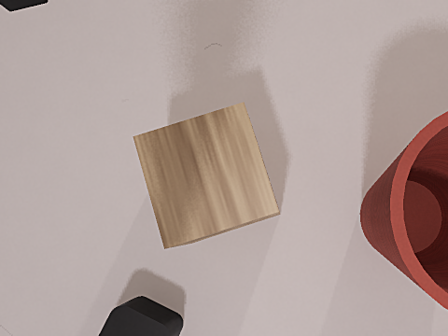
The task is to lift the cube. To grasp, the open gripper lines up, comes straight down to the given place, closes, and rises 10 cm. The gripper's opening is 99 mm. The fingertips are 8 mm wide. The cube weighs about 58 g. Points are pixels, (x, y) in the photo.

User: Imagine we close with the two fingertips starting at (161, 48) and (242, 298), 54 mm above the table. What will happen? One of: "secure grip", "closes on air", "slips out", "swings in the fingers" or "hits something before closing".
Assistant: closes on air
